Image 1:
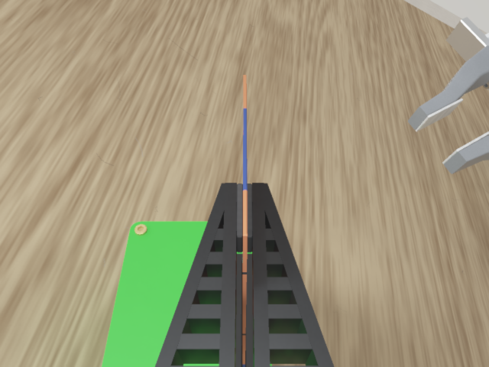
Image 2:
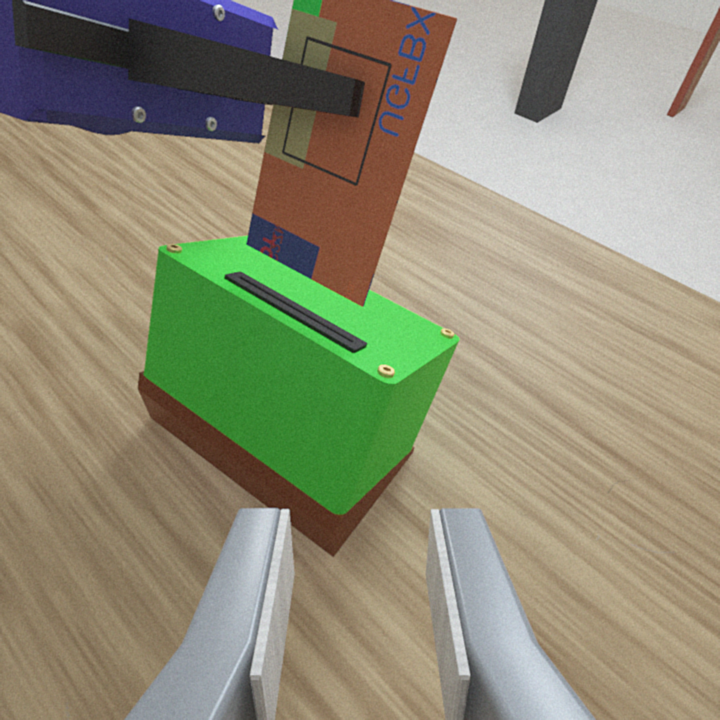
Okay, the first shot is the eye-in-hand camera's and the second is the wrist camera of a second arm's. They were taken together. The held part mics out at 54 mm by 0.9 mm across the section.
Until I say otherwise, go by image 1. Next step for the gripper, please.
It's lined up and straight, so slide it straight in.
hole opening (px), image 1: (243, 318)
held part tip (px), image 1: (243, 304)
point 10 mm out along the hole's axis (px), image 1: (243, 307)
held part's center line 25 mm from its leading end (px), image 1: (244, 271)
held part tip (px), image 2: (301, 274)
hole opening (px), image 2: (293, 307)
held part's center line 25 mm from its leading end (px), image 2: (319, 206)
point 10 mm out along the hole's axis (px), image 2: (299, 282)
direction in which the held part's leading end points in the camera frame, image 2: [-0.28, 0.84, 0.47]
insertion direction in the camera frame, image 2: [-0.29, 0.84, 0.46]
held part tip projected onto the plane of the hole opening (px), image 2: (293, 307)
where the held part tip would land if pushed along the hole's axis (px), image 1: (243, 318)
